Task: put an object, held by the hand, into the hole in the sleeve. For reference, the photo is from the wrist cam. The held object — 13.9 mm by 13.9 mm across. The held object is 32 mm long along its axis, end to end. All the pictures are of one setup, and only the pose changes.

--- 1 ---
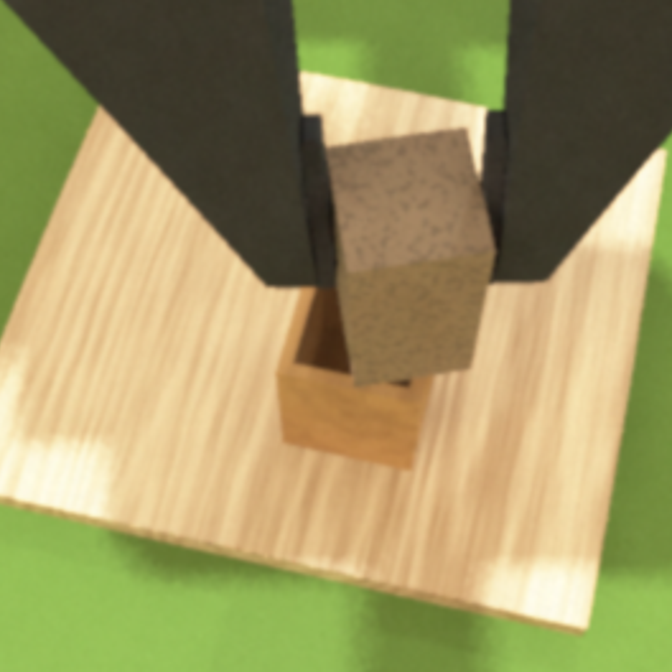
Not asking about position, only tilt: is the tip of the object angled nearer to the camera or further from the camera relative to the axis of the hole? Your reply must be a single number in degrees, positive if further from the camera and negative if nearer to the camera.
6.6

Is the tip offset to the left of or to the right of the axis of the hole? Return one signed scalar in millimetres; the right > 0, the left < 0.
4.6

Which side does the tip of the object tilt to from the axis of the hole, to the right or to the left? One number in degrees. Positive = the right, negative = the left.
1.4
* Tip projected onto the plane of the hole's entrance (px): (401, 335)

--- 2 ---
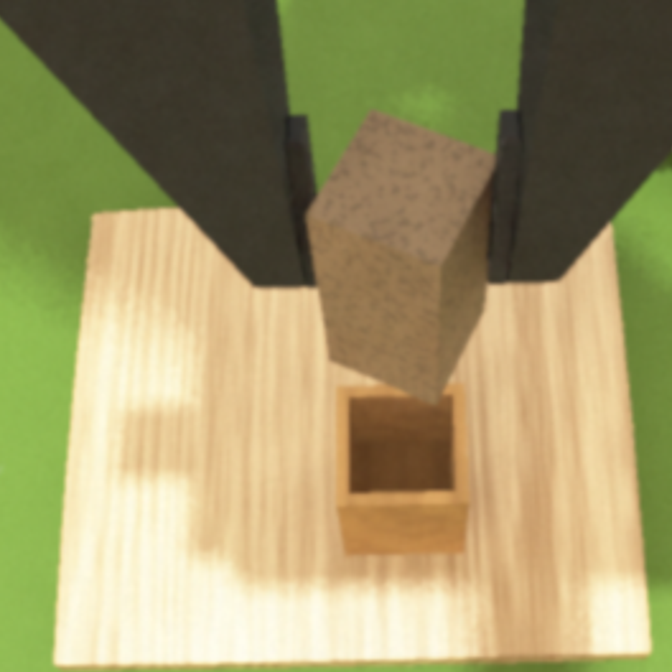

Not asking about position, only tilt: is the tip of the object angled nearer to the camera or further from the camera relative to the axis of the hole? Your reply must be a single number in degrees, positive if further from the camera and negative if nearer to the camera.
1.4

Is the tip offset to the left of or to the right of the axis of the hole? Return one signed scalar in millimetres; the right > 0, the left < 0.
1.2

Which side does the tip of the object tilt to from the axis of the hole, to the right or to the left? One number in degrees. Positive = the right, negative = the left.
0.0
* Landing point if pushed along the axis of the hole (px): (409, 417)

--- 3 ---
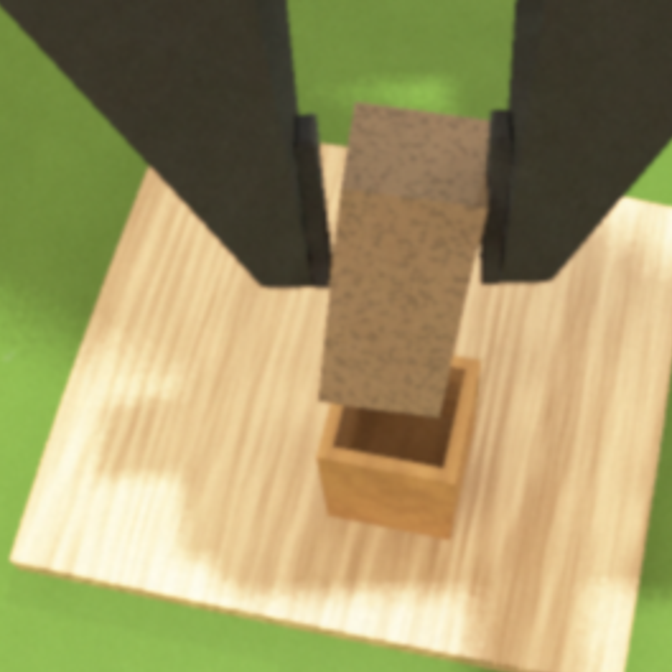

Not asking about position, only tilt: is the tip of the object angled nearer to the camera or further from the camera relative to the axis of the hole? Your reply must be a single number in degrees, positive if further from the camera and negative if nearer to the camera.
-13.2

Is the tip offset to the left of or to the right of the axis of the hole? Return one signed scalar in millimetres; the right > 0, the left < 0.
-1.8

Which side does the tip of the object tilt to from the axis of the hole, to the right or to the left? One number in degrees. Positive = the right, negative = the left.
-7.9
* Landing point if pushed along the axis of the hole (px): (385, 412)

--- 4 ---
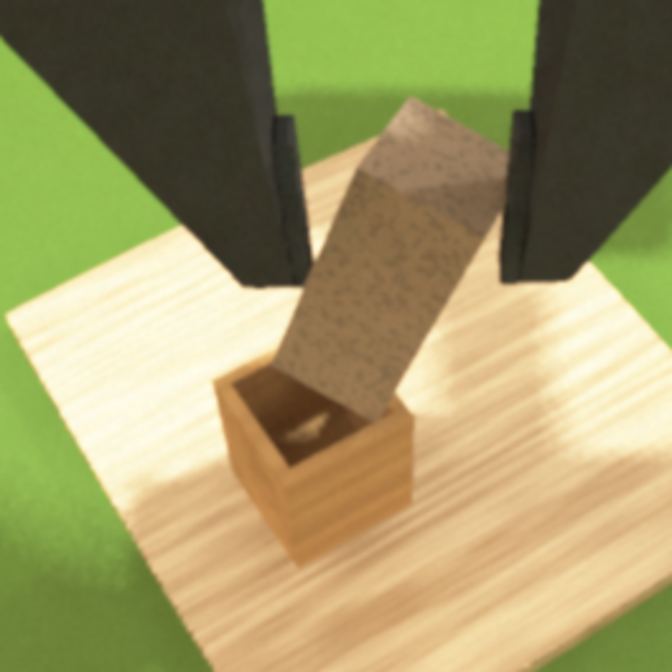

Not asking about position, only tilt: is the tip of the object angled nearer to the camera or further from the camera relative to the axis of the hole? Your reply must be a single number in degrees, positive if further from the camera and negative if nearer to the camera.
-0.3

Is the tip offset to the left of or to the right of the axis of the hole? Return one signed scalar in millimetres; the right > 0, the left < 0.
4.7

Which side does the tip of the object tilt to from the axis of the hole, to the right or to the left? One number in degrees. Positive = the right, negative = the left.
-19.3
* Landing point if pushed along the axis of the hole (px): (349, 378)

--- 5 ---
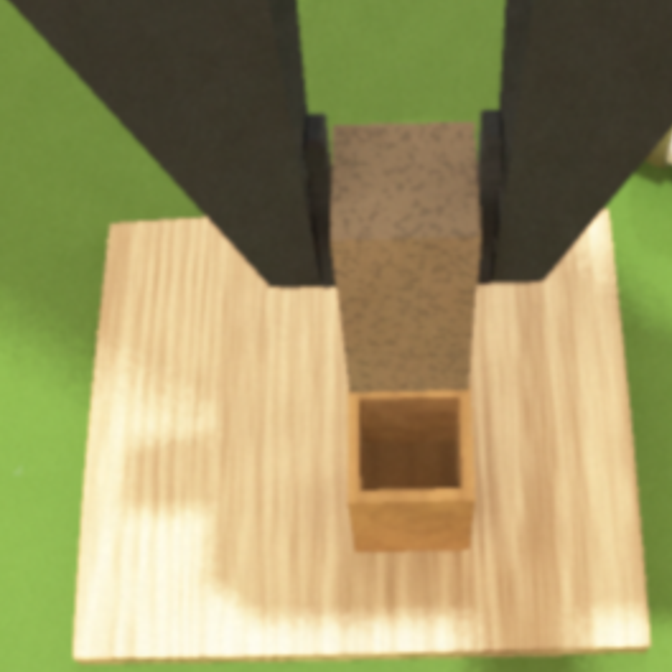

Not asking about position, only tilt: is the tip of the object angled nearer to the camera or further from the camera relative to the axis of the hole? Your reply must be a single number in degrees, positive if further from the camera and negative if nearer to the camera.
0.0

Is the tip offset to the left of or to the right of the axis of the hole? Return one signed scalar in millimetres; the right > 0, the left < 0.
0.0

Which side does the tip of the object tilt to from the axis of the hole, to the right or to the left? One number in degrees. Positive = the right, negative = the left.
0.0
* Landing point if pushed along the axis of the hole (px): (410, 442)

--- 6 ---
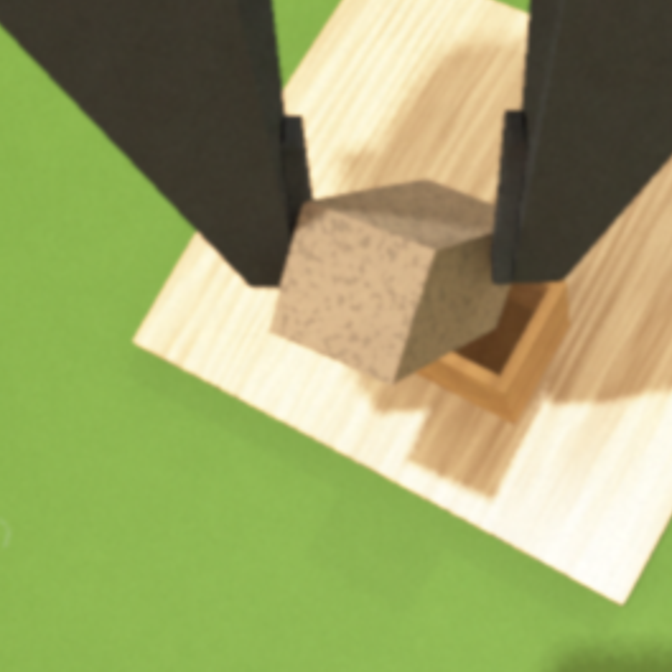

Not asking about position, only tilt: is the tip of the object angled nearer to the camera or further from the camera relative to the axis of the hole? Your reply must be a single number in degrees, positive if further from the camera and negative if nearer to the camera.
21.3

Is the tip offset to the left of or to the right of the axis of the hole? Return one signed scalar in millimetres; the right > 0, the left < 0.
0.0

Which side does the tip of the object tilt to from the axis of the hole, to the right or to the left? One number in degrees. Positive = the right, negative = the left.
20.7
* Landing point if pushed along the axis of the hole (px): (478, 308)

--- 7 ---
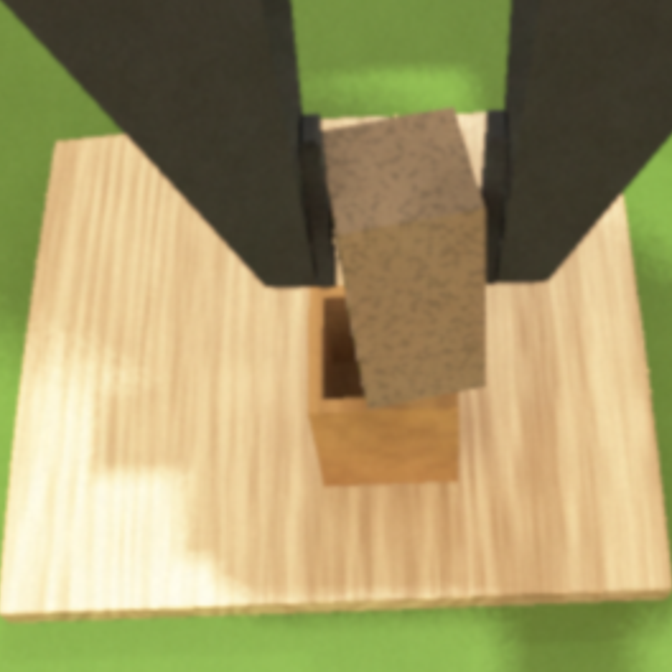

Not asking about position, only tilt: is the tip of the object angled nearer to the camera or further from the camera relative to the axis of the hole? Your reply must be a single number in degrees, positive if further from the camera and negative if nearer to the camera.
-3.3

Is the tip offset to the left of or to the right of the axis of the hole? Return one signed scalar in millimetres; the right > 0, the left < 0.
4.0

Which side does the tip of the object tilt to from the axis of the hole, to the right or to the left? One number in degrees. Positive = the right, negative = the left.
1.7
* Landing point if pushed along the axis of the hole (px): (416, 354)

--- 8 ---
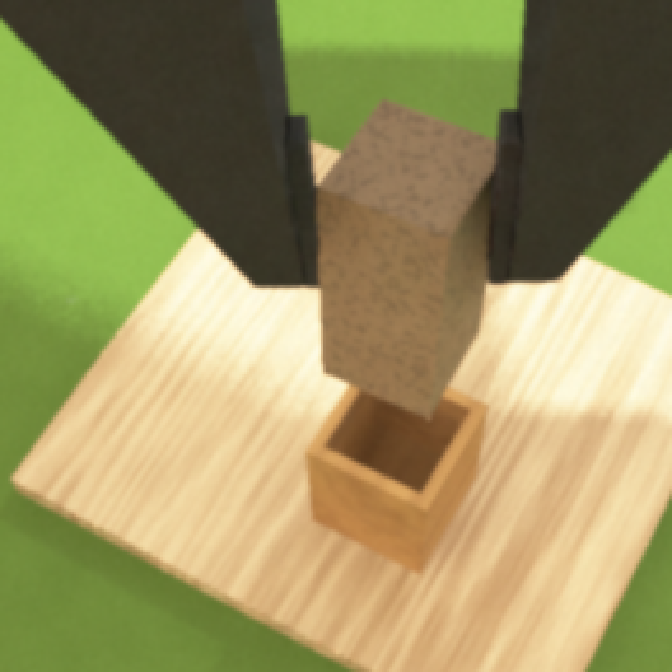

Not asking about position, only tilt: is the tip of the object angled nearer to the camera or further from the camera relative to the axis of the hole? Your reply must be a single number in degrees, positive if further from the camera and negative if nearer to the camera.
-2.0

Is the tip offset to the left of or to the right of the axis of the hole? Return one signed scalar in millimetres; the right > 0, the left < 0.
0.0

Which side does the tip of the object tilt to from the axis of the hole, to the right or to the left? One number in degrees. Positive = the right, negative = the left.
-0.6
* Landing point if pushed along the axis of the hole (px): (397, 427)
